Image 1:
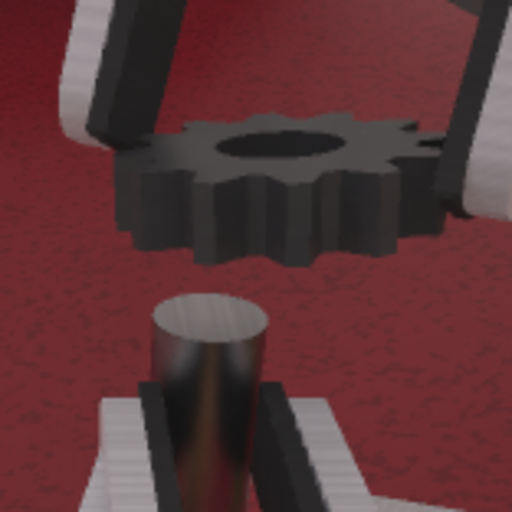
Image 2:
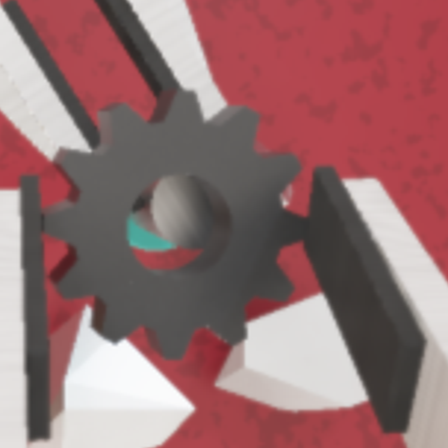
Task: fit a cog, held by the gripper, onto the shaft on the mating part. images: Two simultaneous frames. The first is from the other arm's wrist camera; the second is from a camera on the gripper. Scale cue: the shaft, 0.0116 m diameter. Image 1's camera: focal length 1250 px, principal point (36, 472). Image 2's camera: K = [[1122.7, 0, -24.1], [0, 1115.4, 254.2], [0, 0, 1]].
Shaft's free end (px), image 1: (210, 316)
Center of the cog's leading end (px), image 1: (278, 219)
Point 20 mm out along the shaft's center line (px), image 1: (226, 121)
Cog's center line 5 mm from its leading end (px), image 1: (279, 167)
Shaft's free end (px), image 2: (196, 205)
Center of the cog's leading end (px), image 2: (164, 220)
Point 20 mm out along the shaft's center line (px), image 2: (225, 211)
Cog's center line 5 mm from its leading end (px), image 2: (175, 225)
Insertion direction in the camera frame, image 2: [0.04, -0.08, 1.00]
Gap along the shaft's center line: 11 mm
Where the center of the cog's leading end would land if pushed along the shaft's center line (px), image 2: (153, 216)
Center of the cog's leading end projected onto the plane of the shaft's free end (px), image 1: (267, 324)
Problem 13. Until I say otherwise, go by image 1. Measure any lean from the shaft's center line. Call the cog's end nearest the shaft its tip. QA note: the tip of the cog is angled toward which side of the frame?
Right
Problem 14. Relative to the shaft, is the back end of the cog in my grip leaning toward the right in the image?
No
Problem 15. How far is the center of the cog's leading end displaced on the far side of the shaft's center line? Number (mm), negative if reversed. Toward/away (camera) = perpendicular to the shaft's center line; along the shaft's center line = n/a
-1
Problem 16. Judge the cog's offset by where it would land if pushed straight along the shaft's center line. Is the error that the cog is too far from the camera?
No
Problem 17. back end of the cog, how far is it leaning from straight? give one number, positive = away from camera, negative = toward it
+5.5°
